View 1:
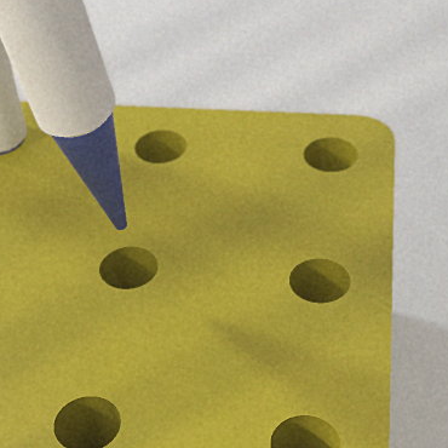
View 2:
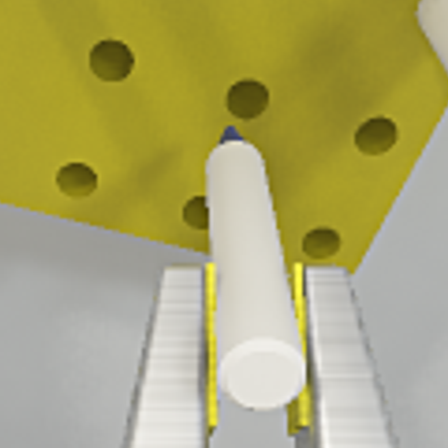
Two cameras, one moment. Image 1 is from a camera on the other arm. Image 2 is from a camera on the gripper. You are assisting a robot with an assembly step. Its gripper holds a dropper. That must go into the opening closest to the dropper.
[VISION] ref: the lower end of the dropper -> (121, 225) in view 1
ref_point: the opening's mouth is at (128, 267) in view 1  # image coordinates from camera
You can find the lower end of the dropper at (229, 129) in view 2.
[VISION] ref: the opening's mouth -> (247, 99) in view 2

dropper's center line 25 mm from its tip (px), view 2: (235, 177)
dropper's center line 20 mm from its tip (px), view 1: (77, 113)
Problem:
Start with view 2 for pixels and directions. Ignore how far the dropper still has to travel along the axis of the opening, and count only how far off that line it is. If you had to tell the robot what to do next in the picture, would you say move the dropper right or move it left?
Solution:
I'd say move it right.
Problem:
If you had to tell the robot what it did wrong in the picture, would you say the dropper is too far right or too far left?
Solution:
I'd say it's too far left.
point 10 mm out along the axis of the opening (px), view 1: (120, 219)
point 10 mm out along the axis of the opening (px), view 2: (251, 122)
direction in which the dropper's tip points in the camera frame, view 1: [0.21, 0.59, 0.78]
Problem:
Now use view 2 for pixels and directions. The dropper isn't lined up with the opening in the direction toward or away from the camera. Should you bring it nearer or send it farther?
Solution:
Farther
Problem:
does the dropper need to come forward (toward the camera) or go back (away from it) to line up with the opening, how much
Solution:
back, 0.9 mm
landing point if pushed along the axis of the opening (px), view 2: (225, 99)
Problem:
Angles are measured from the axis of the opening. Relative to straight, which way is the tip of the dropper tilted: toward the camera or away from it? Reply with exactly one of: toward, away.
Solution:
away
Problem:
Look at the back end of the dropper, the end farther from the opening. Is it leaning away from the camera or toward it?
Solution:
Toward it
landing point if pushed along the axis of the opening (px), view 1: (131, 288)
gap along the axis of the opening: 12.8 mm
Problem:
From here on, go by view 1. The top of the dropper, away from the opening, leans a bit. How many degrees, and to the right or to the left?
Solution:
8.8° to the left
